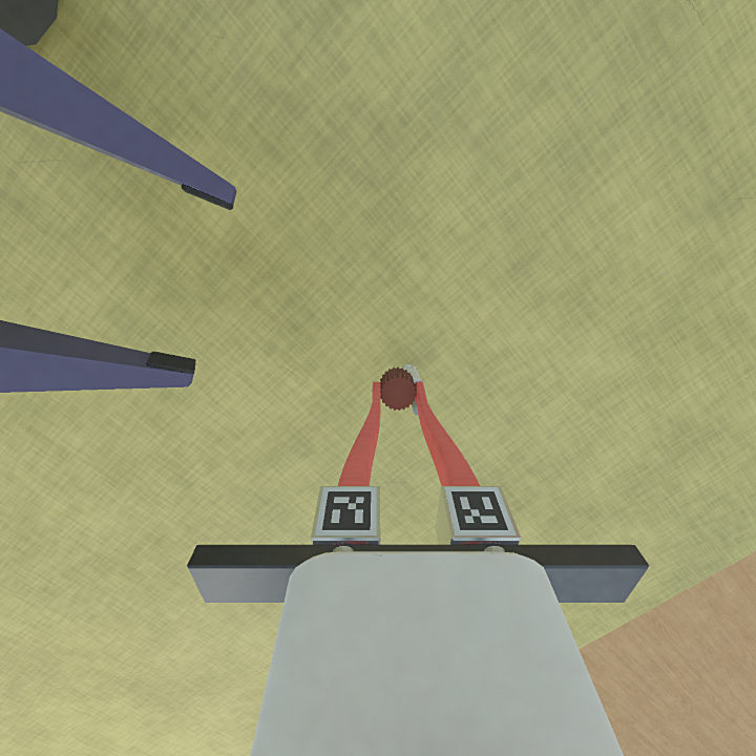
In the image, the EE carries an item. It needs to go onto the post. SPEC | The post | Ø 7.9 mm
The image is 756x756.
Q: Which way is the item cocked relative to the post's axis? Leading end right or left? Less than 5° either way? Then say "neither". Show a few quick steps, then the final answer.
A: Leading end at (396, 383)
10 mm back along its center line: (397, 390)
If it were straight, that would be at (398, 390)
The difference has a component of 0.3 px left
At about 2.17 px/mm, that's 0.3 / 2.17 = 0.1 mm
Its tail end leans asin(0.1 / 10) = 1° that way, so its leading end points right
Final answer: neither
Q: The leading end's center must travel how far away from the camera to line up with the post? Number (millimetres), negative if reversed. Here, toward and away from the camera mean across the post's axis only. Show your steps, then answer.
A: Leading end at (396, 383), post at (420, 410)
Gap along the axis ≈ 11.6 mm
Pushed straight on, it lands at (395, 375)
Its miss has a component of 39.6 px towards the camera
Scale that way ≈ 1.75 px/mm
Offset = 39.6 / 1.75 = 22.6 mm
Final answer: 22.6
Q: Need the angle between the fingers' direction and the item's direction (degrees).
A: 12°
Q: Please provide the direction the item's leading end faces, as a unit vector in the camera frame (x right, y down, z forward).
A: [0.00, -0.32, 0.95]
